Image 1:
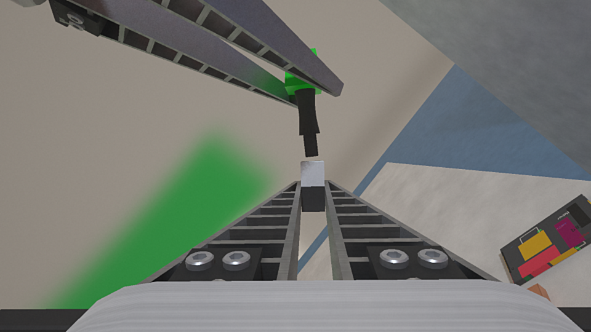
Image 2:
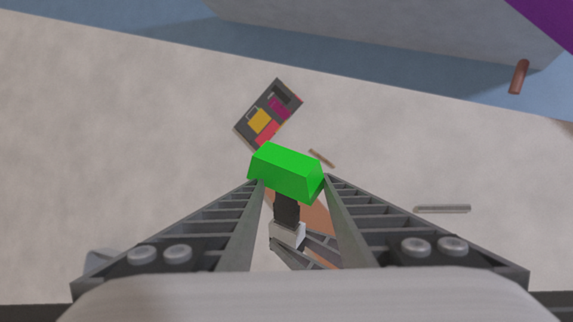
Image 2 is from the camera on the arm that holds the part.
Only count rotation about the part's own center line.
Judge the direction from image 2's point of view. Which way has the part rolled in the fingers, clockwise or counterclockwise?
clockwise

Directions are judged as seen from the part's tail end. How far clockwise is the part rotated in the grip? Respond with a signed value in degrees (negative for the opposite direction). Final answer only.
31

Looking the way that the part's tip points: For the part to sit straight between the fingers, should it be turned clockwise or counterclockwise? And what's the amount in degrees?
31° counterclockwise
